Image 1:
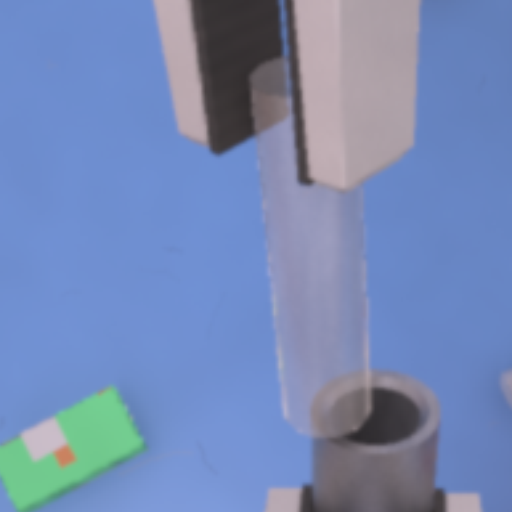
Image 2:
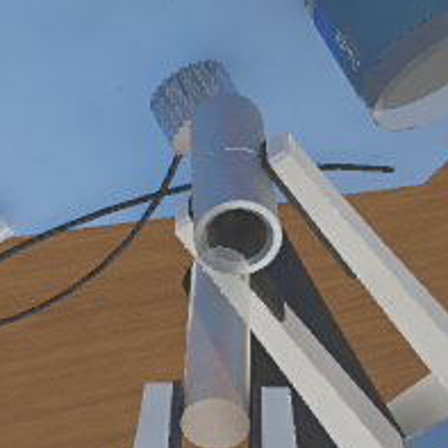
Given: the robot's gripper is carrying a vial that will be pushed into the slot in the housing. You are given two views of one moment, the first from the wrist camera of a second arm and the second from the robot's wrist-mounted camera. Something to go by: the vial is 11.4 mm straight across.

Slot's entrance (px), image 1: [375, 409]
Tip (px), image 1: [327, 413]
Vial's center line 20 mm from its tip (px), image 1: [318, 283]
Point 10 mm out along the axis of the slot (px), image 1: [376, 350]
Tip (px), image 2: [220, 268]
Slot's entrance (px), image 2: [237, 238]
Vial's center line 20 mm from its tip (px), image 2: [218, 329]
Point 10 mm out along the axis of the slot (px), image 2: [240, 266]
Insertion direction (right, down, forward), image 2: [0.05, -0.62, 0.78]
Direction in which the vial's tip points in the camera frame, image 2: [0.11, -0.62, 0.77]
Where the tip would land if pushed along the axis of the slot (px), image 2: [220, 264]
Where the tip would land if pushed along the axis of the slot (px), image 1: [327, 422]
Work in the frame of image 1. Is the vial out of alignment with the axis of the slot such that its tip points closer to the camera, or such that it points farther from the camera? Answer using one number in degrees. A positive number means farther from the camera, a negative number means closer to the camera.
-2.0
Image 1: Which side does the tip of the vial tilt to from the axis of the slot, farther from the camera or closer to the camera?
Closer
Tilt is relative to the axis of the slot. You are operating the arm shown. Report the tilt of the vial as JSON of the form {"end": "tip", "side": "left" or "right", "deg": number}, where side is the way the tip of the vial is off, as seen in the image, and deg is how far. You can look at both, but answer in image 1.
{"end": "tip", "side": "right", "deg": 2.7}
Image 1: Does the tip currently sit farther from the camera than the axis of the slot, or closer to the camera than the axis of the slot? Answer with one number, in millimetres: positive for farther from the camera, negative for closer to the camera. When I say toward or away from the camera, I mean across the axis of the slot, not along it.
-3
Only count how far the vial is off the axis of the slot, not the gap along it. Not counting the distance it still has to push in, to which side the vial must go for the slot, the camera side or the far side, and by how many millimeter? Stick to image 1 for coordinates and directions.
To the far side, 3 mm.
